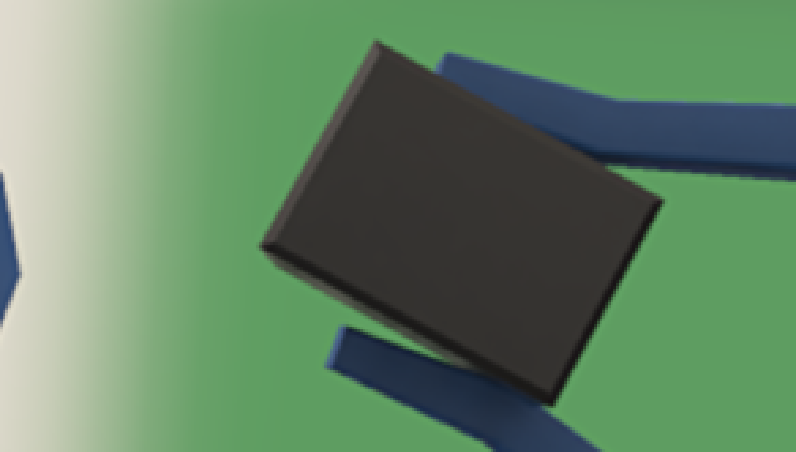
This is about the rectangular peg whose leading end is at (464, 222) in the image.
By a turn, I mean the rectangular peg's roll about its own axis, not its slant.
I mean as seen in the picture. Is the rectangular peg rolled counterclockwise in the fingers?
No
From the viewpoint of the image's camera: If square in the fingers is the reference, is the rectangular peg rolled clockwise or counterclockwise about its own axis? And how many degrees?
8.7° clockwise
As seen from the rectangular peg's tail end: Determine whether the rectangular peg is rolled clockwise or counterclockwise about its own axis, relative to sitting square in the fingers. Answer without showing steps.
Counterclockwise
